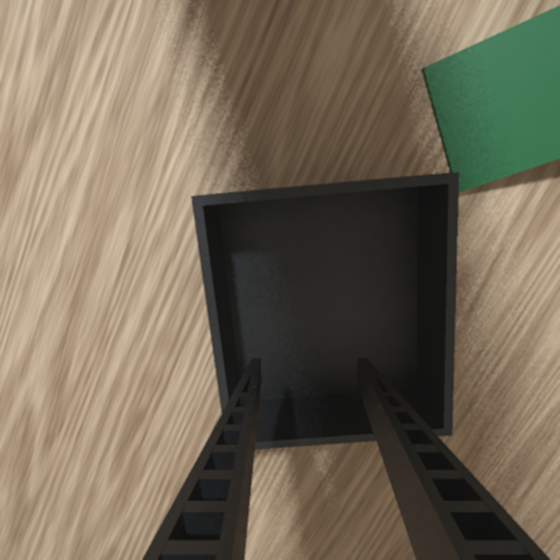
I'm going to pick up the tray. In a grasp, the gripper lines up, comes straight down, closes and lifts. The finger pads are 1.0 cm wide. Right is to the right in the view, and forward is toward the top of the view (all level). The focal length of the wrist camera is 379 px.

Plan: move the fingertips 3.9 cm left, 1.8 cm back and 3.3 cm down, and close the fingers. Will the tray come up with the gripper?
Yes.
